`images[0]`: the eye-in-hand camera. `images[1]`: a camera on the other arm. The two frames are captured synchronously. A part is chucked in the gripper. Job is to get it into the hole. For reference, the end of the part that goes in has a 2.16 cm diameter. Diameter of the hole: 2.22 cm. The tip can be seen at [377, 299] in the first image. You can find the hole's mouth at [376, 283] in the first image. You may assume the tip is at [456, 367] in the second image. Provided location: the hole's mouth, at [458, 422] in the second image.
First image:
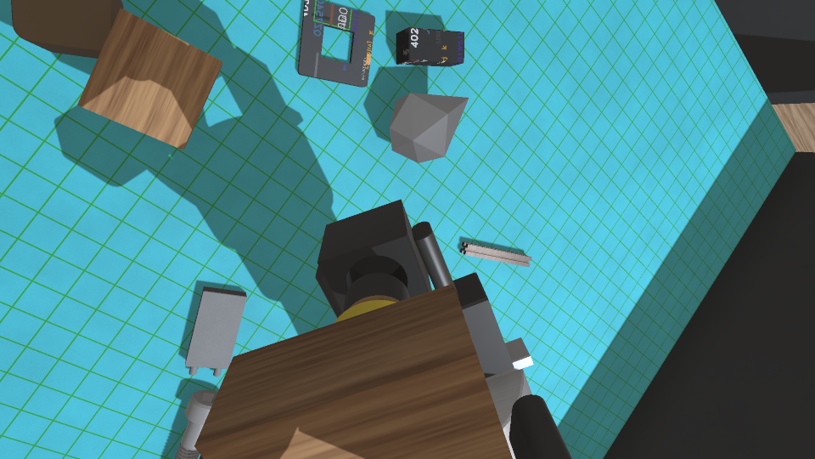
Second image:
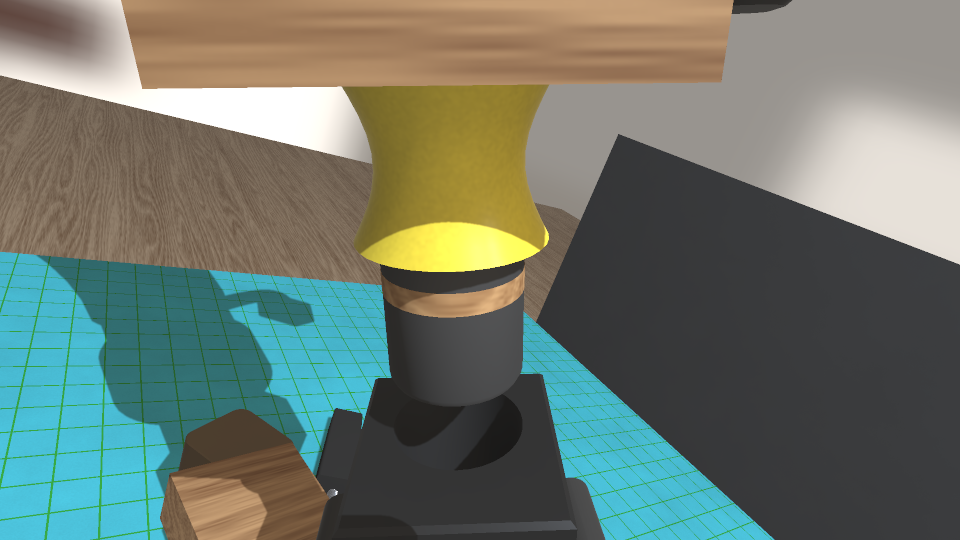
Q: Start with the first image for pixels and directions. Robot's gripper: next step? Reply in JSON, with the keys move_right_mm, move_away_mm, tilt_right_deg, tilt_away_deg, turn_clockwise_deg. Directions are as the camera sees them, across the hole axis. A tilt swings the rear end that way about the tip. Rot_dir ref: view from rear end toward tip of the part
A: {"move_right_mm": -0.1, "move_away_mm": 0.1, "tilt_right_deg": 0, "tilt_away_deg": 1, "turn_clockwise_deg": 0}
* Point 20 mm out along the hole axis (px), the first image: [377, 315]
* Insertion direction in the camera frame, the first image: [-0.09, -0.39, 0.92]
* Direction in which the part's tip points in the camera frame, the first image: [-0.09, -0.38, 0.92]
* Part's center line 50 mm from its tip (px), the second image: [445, 37]
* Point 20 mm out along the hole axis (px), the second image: [454, 320]
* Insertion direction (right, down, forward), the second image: [0.01, 0.92, 0.39]
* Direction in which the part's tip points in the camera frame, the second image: [0.01, 0.93, 0.38]
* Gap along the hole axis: 11.1 mm
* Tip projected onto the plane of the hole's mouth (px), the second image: [458, 422]
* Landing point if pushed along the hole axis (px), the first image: [377, 283]
